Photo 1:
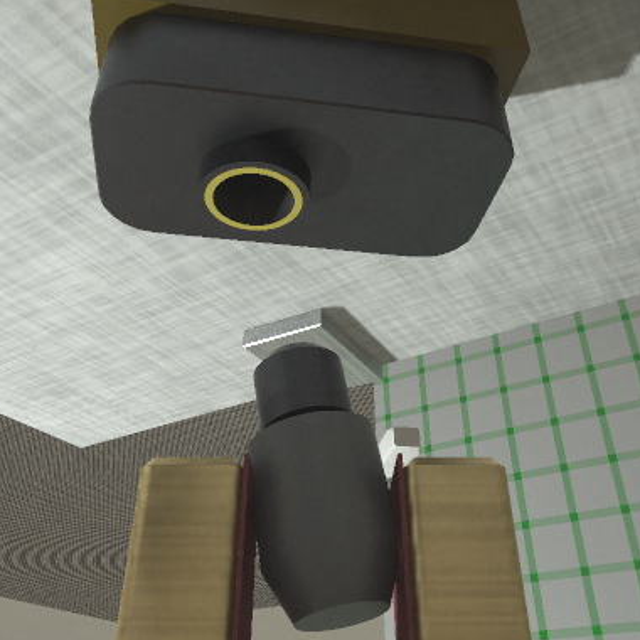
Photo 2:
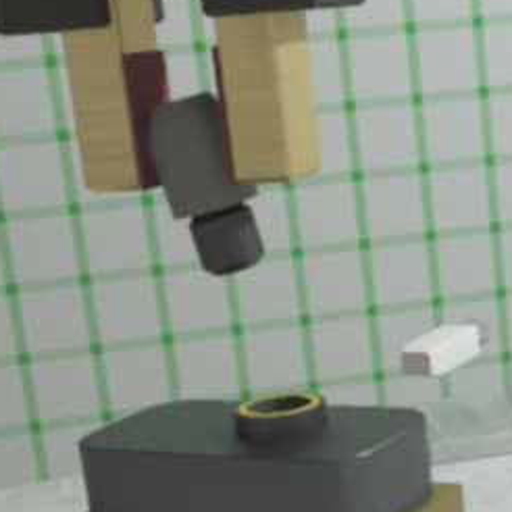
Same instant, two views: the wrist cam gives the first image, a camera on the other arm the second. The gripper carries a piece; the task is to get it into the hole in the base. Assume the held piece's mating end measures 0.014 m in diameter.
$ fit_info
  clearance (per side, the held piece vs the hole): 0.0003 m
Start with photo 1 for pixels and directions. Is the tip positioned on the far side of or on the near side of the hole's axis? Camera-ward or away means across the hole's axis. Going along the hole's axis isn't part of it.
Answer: far side
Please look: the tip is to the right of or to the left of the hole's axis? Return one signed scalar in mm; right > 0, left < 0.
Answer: +8.3
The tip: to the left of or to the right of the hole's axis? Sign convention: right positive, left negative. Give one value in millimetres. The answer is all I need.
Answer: +8.3
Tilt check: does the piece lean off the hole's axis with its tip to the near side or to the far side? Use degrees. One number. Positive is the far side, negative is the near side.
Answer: +4
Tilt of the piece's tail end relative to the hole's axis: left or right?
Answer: right
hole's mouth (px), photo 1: (253, 200)
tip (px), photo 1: (295, 359)
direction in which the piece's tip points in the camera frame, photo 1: [-0.18, -0.75, 0.64]
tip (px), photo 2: (237, 269)
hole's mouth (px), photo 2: (279, 404)
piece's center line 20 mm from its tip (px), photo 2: (207, 179)
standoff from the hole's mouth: 28.8 mm
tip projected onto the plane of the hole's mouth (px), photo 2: (254, 399)
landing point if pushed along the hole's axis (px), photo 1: (299, 216)
